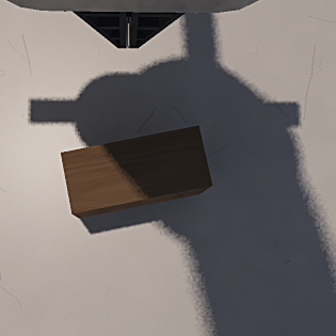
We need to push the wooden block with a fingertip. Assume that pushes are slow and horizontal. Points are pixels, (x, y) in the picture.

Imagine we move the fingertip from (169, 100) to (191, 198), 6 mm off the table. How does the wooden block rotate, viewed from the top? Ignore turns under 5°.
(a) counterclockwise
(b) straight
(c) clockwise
c
